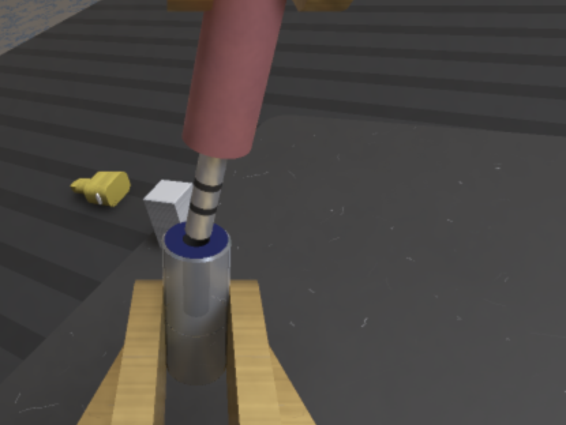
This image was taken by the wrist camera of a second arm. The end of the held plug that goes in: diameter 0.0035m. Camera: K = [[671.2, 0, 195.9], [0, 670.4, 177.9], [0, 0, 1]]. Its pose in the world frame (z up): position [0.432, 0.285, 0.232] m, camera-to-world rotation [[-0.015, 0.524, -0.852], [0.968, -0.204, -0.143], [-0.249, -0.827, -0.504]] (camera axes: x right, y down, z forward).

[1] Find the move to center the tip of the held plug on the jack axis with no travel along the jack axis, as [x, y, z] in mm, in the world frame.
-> [-11.0, -0.3, 0.1]
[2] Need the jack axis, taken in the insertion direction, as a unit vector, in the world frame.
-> [0.00, -0.25, -0.97]
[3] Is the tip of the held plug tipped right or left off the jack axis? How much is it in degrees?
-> 9.5 degrees left
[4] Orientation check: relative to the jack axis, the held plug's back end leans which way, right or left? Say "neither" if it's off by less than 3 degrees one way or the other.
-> right
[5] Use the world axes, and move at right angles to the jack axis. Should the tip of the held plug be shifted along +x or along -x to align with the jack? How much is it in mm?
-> 11.0 mm -x
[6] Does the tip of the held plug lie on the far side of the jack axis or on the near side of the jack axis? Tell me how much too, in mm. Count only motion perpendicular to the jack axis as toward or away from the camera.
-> 11.0 mm to the near side
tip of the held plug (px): [197, 234]
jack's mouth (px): [196, 238]
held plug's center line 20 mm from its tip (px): [226, 95]
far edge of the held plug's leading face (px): [197, 228]
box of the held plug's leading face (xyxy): [188, 228, 206, 239]
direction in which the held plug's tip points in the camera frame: [-0.17, 0.84, 0.51]
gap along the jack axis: 9.0 mm
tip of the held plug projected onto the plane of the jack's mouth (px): [197, 286]
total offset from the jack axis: 11.0 mm
